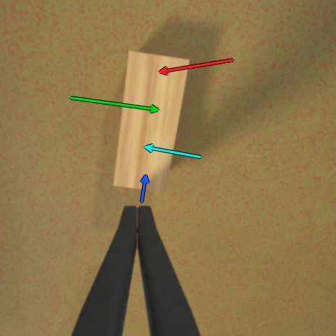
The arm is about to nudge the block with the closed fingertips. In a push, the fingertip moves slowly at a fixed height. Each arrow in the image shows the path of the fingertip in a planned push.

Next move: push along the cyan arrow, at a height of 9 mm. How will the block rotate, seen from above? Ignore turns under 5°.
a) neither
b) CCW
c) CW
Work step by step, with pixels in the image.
The push goes from [200, 157] to [145, 147].
In the image, it goes mostly left.
The center of mass is at [147, 124].
The push's line passes below the center of mass.
Pushing left, below the center of mass, turns it clockwise.
Answer: c
